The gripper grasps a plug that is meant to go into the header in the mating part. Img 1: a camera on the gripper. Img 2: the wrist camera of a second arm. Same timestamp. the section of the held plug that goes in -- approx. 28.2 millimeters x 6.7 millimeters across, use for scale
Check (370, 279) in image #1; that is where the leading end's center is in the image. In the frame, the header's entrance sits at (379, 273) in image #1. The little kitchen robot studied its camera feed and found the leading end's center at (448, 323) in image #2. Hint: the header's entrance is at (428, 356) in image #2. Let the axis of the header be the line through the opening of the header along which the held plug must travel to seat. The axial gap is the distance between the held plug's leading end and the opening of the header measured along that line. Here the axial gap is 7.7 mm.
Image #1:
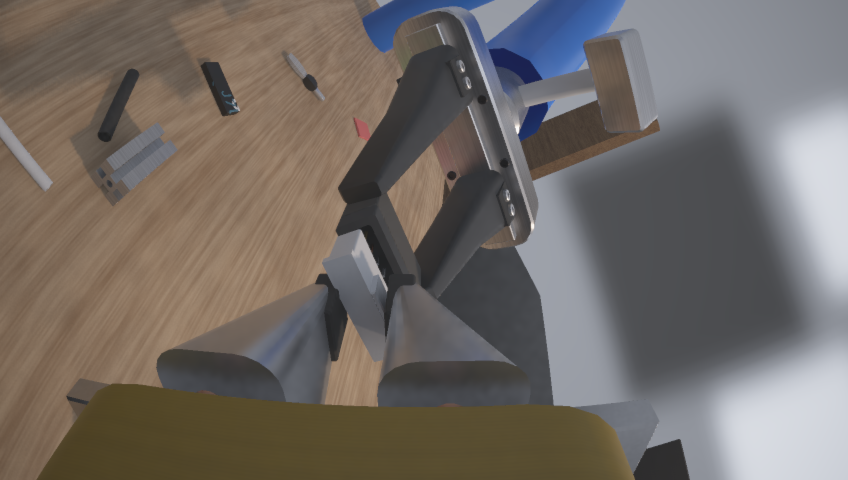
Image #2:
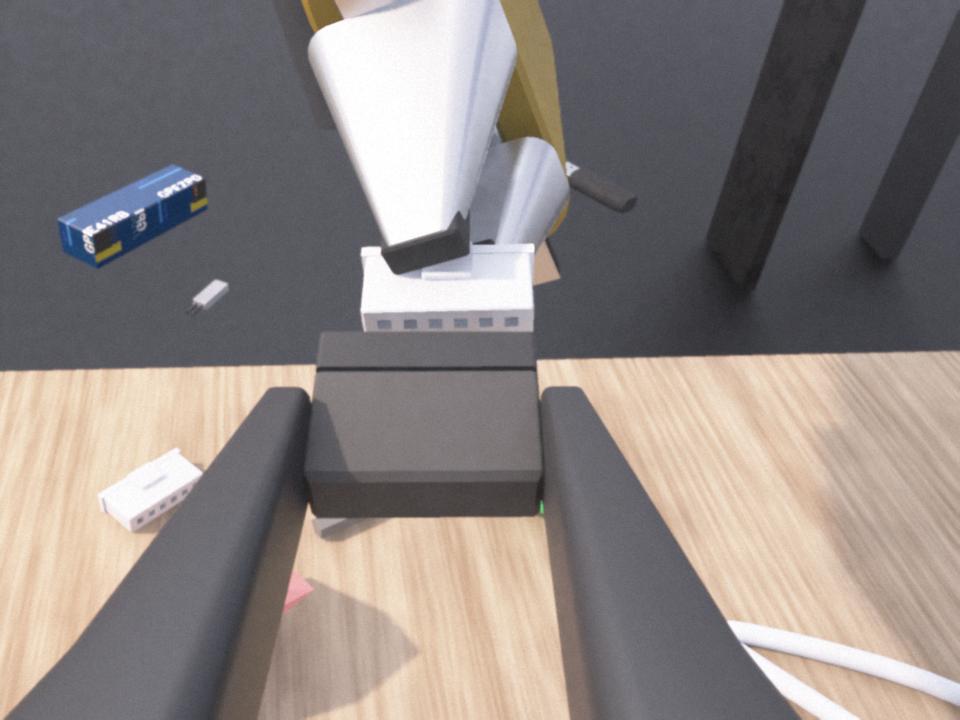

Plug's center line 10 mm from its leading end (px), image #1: (365, 300)
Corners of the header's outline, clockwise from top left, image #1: (345, 233), (370, 224), (411, 309), (388, 316)
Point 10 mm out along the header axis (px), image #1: (376, 292)
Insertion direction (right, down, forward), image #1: [0.00, -0.43, 0.90]
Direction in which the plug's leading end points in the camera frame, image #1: [0.00, -0.43, 0.90]
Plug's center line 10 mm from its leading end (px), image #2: (448, 280)
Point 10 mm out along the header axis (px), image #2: (430, 310)
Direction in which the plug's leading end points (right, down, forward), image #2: [0.02, 0.76, -0.65]
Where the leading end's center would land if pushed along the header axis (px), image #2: (447, 358)
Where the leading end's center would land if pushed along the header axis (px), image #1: (373, 265)
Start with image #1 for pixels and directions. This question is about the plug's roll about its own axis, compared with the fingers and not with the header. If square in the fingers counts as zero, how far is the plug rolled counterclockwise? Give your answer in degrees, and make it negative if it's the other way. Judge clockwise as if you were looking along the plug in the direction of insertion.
19.4
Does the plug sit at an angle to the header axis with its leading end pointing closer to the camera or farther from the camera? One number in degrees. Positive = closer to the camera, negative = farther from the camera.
0.2
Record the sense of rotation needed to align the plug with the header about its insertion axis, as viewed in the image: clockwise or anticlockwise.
anticlockwise
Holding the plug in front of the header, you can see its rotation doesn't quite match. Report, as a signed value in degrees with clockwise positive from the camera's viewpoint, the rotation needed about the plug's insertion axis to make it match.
-1.8 degrees
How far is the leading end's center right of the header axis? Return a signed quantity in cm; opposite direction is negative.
-0.22
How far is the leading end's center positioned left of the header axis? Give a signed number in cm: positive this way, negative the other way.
0.22
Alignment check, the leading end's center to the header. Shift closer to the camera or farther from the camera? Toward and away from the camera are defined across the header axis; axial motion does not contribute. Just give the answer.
Farther
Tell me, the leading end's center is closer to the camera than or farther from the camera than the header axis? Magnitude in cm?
0.21 cm closer
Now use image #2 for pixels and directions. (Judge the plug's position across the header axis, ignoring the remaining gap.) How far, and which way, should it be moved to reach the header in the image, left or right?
3.0 mm left
